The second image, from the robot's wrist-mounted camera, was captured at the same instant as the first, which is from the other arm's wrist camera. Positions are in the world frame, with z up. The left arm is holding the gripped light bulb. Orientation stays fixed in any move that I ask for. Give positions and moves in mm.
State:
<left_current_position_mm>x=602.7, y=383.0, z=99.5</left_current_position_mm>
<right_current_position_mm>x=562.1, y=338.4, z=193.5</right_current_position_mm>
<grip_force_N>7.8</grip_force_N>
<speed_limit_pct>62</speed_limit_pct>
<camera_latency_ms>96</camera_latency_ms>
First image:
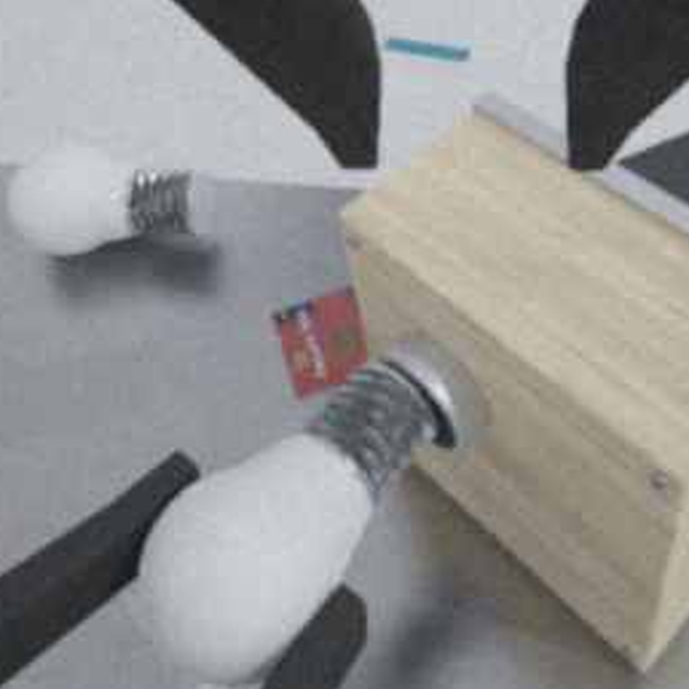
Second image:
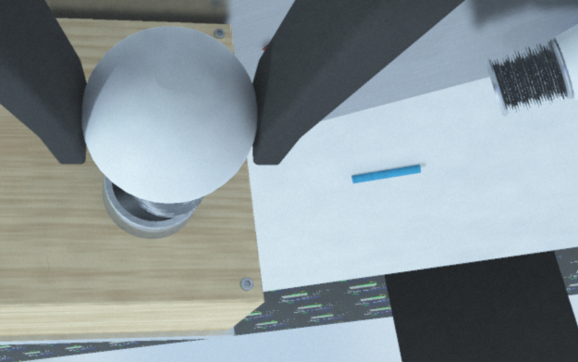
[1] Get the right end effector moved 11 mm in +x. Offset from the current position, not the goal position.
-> x=11.0, y=0.0, z=0.0
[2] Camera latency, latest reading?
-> 96 ms
